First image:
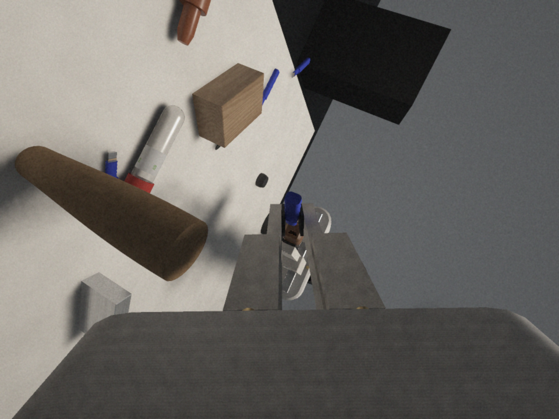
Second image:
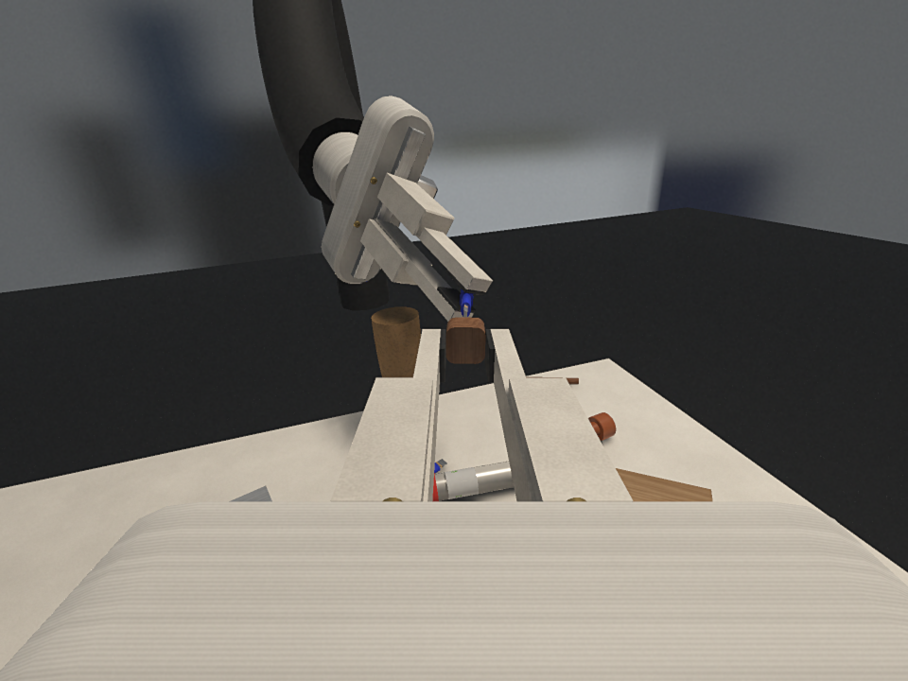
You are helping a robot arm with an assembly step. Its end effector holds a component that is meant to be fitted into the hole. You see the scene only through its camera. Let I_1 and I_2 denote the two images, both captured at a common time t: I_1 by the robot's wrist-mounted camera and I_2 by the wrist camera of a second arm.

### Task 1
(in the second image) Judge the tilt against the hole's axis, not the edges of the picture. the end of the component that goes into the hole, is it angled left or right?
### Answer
left
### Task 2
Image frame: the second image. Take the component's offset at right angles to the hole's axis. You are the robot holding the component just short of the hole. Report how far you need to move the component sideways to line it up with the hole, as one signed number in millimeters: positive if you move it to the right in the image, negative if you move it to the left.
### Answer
-1.7 mm
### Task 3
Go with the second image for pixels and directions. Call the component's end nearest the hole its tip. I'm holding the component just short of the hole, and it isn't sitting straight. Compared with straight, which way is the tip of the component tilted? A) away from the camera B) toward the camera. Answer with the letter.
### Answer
A
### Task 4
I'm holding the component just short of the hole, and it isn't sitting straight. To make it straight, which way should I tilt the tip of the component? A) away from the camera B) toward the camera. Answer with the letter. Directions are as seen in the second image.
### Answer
B
